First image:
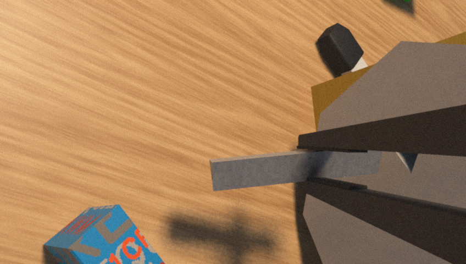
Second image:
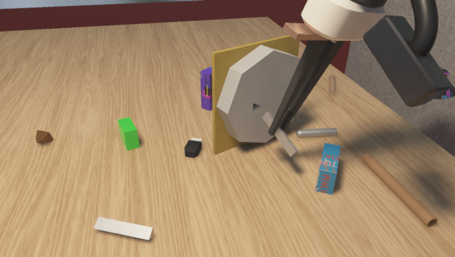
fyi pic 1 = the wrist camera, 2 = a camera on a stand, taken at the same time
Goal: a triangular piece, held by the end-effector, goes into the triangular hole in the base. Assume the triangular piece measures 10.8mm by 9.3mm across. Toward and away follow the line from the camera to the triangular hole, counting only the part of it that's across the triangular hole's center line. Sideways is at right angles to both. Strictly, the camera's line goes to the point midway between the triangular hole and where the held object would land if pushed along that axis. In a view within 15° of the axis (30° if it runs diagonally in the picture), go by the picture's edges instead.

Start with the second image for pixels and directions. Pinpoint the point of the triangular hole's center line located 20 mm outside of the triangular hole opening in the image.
(267, 115)
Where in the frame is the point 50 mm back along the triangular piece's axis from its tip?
(293, 151)
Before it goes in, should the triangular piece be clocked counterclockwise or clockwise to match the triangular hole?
counterclockwise
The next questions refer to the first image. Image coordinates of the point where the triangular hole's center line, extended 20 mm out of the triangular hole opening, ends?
(370, 152)
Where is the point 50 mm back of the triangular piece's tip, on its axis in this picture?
(220, 170)
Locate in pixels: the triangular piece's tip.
(376, 153)
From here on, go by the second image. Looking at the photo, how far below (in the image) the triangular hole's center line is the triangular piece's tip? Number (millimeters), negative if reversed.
-0.6
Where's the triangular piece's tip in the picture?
(266, 113)
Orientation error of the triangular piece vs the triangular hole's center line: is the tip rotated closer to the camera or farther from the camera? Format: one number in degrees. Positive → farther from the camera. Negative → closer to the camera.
-20
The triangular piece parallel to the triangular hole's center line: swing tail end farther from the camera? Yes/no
no
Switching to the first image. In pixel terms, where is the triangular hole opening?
(407, 151)
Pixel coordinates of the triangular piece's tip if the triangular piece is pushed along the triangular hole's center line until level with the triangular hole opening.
(408, 153)
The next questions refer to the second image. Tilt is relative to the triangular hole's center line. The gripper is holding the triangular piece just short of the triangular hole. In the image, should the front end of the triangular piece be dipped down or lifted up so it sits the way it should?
down
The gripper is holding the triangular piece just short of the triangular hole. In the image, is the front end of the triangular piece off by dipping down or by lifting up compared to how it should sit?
up
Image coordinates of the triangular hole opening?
(255, 107)
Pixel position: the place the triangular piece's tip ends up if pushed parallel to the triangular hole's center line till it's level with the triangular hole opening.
(256, 107)
